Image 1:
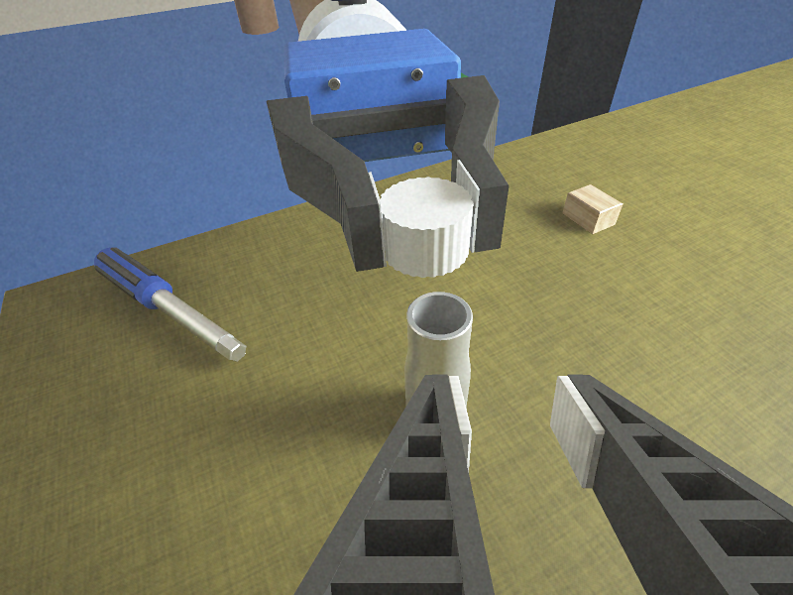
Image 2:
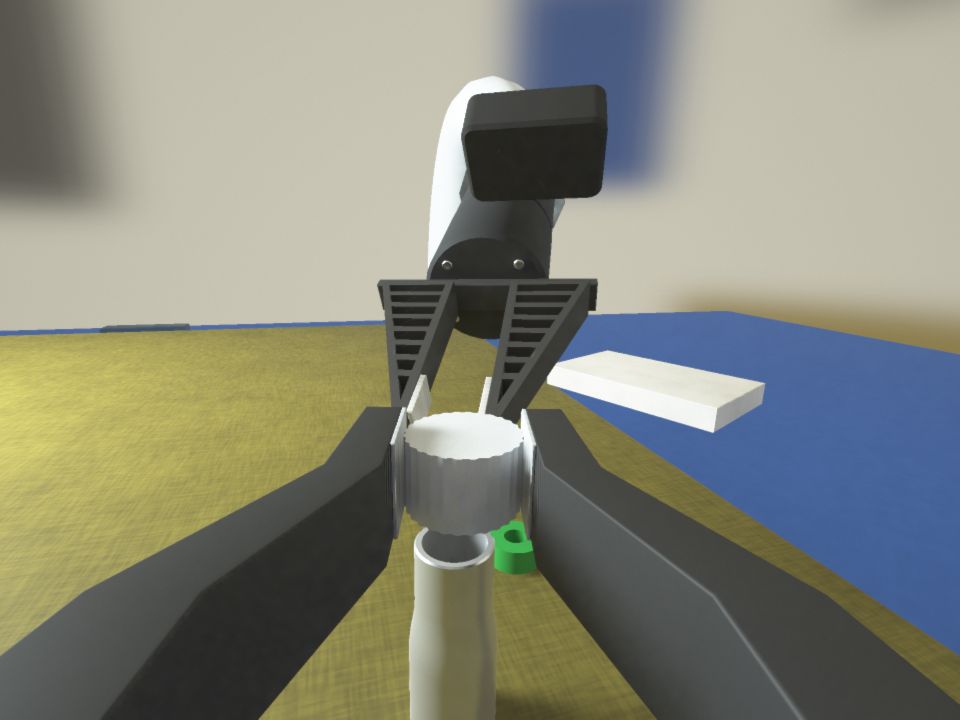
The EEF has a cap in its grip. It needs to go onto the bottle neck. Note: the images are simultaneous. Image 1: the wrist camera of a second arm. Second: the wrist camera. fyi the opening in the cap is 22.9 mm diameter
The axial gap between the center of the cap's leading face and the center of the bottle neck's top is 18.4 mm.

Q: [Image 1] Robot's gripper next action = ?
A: Move the cap 5 mm right and 10 mm closer to the camera. Then guide it straight on.
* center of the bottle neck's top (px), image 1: (439, 313)
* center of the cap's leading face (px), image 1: (425, 248)
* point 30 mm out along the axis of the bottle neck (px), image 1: (442, 239)
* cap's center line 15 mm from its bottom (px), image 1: (425, 207)
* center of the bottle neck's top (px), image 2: (454, 541)
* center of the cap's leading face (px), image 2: (462, 501)
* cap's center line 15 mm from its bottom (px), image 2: (463, 440)
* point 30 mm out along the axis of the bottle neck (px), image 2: (455, 434)
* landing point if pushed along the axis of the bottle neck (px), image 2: (461, 570)
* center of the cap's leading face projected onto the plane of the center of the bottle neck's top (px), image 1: (425, 291)
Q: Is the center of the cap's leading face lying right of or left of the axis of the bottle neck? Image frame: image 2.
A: right
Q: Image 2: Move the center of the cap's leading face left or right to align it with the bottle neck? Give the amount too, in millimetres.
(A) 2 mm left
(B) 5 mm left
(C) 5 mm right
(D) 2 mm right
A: A
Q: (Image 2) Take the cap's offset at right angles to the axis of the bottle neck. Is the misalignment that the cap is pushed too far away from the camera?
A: No
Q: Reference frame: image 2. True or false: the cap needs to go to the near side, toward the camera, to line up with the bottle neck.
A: False
